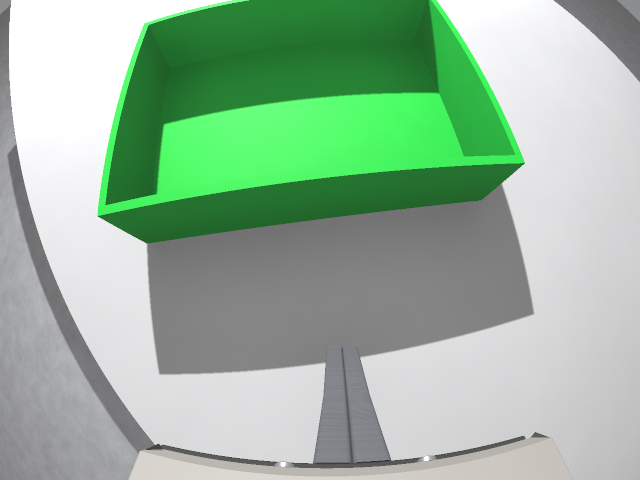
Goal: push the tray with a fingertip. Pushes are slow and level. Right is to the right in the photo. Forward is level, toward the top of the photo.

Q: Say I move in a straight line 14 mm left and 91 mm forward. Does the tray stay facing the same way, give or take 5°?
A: Yes

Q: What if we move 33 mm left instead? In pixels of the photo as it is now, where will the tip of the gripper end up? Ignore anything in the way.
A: (259, 352)

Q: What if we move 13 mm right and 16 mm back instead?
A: (372, 391)

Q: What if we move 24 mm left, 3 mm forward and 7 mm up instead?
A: (280, 347)

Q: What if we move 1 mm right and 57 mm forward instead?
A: (342, 219)
